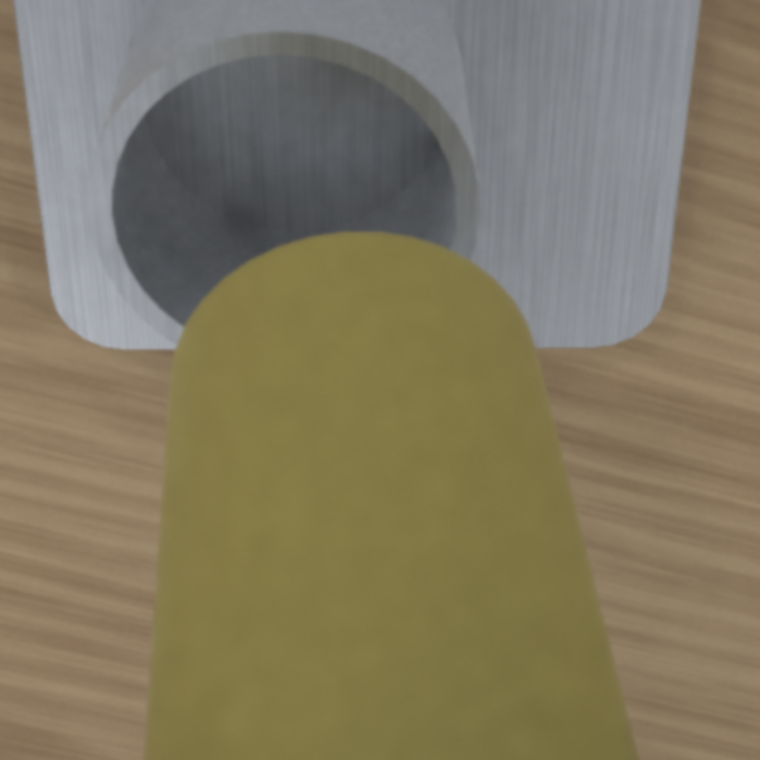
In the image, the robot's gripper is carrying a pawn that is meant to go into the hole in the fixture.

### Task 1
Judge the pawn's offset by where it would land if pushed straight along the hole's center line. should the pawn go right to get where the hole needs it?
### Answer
no
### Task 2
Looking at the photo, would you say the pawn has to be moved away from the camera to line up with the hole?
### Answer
No
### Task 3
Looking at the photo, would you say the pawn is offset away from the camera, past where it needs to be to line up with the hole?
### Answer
Yes
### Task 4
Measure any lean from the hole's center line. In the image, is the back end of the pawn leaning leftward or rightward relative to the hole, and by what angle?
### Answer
Rightward, 3°
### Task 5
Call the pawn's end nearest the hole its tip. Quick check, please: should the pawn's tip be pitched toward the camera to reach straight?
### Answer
No
